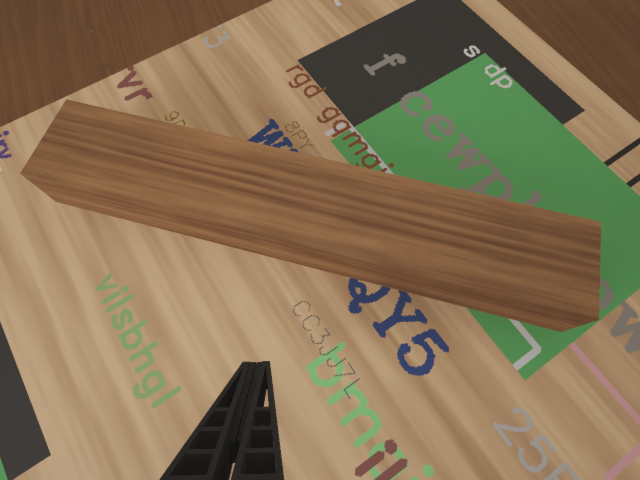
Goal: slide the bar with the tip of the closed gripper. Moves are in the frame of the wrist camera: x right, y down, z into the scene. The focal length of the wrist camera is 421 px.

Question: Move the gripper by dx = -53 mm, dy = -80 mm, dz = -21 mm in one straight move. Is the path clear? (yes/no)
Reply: yes

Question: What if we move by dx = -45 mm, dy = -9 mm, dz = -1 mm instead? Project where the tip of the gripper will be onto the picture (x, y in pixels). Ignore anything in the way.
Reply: [129, 347]

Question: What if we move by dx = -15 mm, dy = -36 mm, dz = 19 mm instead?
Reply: [227, 265]

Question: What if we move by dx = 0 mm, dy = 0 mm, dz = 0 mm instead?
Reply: [257, 370]

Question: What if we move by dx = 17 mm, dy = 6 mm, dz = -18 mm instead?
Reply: [301, 409]

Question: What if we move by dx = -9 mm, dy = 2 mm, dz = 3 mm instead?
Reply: [232, 374]
